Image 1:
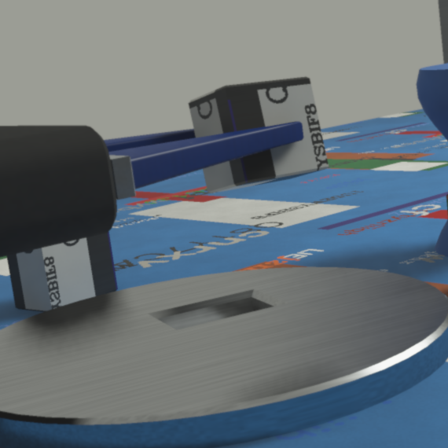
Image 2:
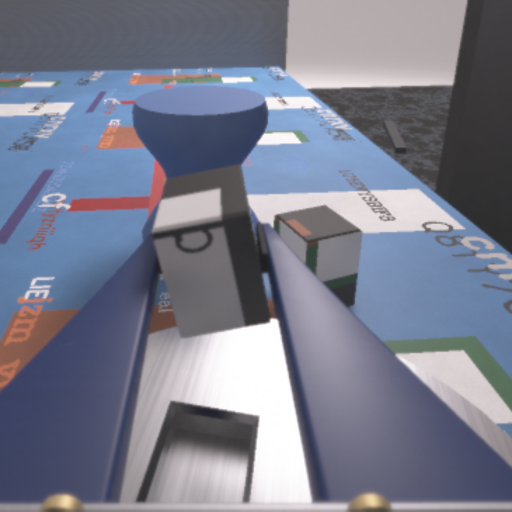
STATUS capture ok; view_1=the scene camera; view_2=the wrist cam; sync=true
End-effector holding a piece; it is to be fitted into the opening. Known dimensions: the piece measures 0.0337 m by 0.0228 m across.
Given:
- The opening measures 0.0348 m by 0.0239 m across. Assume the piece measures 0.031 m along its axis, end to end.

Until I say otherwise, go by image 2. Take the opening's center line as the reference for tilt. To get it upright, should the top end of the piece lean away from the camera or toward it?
toward
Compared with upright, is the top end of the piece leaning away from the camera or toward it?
away
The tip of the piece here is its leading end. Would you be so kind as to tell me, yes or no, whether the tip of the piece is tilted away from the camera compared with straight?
No
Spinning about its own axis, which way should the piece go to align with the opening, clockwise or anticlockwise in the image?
It should go clockwise.
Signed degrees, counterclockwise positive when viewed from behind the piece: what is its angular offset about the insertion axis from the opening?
+11
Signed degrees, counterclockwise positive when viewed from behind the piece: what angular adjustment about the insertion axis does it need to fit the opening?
-11
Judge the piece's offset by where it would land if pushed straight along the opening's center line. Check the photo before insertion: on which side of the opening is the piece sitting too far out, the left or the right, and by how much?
The right, 7.0 mm
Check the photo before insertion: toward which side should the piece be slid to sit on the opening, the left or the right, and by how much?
The left, 7.0 mm
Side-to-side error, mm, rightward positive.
7.0 mm
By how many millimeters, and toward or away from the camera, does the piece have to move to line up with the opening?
21.9 mm toward the camera.
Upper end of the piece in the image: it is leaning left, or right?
left
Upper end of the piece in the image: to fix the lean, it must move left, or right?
right
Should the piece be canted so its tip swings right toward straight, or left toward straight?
Left
